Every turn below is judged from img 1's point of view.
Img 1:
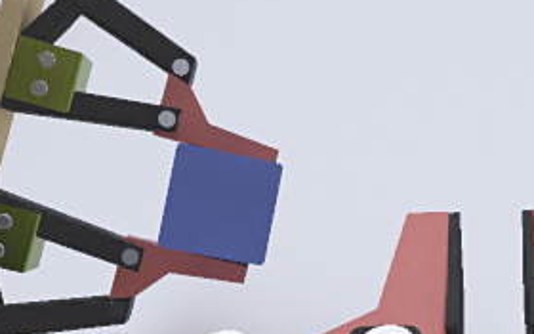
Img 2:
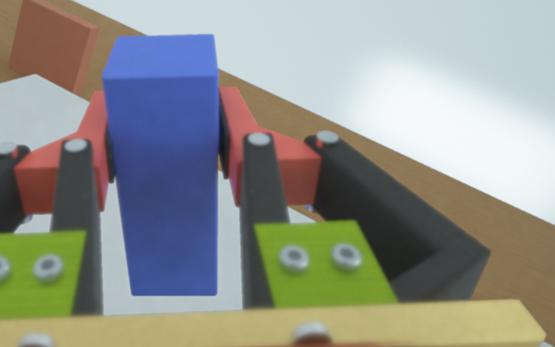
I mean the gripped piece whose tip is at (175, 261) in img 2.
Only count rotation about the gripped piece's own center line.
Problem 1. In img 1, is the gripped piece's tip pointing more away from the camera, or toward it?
toward
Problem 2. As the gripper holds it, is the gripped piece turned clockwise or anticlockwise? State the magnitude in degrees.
anticlockwise, 4 degrees
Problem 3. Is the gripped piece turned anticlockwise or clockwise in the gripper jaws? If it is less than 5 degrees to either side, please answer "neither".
neither
